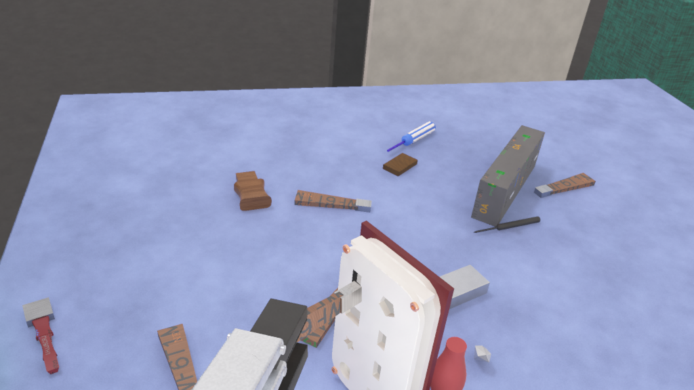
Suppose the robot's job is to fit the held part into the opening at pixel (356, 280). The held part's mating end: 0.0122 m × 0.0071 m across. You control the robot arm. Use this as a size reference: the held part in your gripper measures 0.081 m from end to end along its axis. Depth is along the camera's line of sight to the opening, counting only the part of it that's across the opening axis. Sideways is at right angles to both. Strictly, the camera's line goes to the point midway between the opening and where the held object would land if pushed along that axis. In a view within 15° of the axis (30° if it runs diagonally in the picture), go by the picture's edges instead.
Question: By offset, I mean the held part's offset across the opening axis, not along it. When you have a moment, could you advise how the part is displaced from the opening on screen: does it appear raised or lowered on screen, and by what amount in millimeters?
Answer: Lowered, 6.4 mm

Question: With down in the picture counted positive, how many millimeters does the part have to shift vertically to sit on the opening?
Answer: -6.4 mm

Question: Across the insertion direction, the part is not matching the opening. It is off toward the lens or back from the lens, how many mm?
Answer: Toward the lens, 11.9 mm.

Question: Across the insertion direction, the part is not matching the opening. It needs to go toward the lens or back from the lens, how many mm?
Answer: Back from the lens, 11.9 mm.

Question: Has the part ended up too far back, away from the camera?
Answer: No

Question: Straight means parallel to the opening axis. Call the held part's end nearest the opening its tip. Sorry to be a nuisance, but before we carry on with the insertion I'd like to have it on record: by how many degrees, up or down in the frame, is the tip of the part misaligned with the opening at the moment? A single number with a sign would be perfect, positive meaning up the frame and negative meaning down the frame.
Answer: +2°

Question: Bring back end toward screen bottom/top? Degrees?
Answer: Toward screen top, 2°

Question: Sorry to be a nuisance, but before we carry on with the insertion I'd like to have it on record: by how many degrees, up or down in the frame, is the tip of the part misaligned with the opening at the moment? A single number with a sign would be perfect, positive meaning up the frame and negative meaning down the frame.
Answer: +2°
